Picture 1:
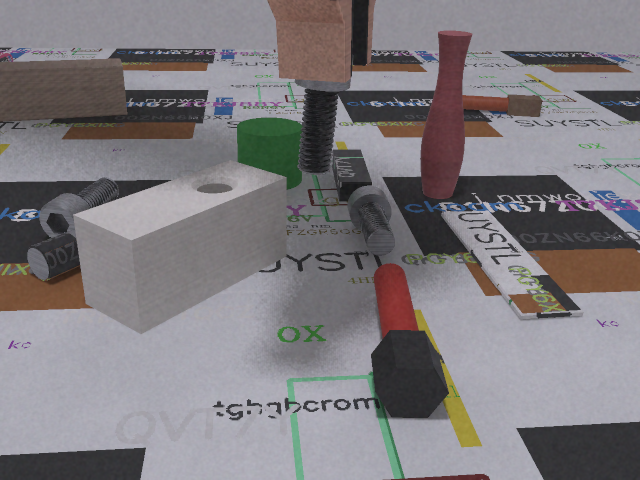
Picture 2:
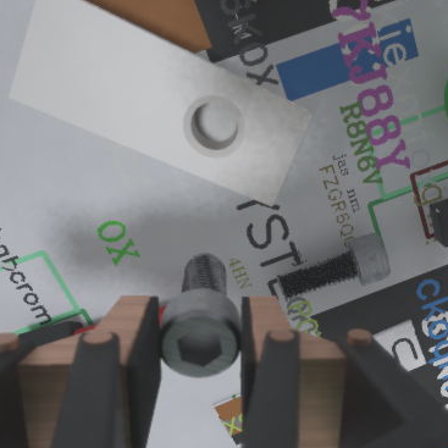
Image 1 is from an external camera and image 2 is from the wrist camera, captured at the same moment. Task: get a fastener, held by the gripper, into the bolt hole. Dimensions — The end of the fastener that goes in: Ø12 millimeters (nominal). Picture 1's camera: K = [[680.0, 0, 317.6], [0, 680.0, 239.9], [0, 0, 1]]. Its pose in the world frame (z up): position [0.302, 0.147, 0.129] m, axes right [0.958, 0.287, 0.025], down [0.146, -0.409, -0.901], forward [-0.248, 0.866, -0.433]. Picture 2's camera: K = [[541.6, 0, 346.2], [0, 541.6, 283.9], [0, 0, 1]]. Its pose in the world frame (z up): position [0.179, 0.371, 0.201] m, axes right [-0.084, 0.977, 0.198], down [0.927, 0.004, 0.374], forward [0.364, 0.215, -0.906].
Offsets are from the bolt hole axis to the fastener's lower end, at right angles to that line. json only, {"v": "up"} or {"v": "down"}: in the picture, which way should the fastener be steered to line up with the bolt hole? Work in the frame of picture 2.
{"v": "up"}

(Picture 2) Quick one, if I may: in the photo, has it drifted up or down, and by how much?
Down, 39.5 mm

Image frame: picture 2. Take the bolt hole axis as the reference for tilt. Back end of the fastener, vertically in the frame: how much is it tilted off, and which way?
4.1°, down

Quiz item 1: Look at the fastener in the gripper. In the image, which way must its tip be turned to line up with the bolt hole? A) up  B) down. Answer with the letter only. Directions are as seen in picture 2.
B
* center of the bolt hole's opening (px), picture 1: [214, 184]
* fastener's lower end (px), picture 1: [314, 169]
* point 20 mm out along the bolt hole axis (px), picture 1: [212, 133]
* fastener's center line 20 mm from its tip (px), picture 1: [319, 114]
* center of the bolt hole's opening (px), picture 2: [214, 127]
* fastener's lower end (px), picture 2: [205, 270]
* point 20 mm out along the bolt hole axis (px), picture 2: [212, 135]
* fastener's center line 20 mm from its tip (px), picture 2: [203, 302]
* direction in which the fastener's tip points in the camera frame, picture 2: [-0.20, -0.44, 0.88]
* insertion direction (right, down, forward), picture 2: [-0.20, -0.37, 0.91]
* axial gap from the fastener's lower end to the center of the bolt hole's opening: 12.1 mm
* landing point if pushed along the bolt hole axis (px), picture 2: [207, 257]
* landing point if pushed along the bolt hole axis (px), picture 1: [313, 200]
